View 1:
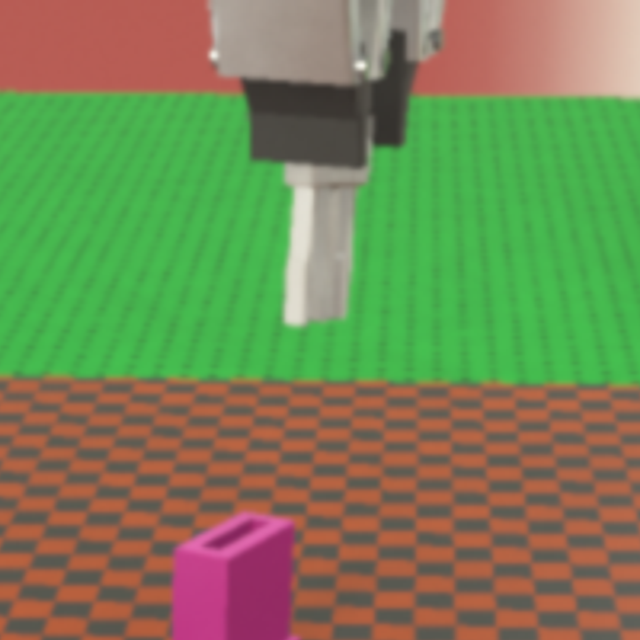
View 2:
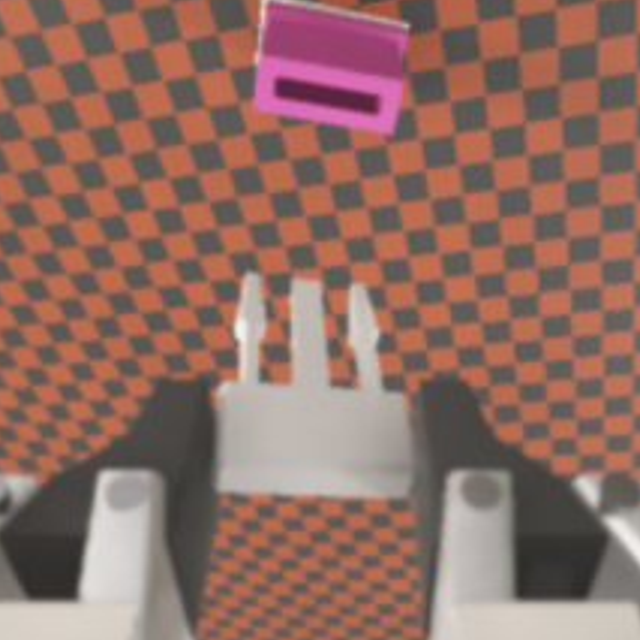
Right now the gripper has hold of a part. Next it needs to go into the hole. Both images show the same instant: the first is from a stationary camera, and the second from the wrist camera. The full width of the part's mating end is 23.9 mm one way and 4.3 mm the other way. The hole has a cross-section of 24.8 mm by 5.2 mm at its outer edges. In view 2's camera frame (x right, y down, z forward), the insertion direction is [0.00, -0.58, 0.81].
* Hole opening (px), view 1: [235, 534]
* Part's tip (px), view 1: [315, 320]
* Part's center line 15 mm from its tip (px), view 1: [321, 246]
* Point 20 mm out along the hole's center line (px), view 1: [238, 445]
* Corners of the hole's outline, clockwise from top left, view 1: [198, 546], [250, 518], [271, 522], [220, 550]
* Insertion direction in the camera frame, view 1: [-0.04, 0.92, 0.39]
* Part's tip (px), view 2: [305, 288]
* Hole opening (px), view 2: [328, 96]
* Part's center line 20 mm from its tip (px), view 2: [309, 365]
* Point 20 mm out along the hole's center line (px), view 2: [325, 134]
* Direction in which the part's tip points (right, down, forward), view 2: [-0.10, -0.59, 0.80]
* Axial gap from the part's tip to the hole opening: 49 mm
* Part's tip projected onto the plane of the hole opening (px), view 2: [316, 162]
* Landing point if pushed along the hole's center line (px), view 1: [305, 546]
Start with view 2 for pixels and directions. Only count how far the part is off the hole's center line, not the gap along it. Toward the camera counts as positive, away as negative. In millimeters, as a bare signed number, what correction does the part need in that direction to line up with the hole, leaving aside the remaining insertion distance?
17
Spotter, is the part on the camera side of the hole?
No
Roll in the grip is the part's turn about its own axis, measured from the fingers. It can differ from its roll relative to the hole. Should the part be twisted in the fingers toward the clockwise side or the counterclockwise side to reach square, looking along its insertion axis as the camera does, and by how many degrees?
the counterclockwise side, 11 degrees
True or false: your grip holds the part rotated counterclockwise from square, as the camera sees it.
False
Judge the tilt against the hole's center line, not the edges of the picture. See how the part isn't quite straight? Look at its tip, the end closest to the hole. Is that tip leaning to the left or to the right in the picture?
Left
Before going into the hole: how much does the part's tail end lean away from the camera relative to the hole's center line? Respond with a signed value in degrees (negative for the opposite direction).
0
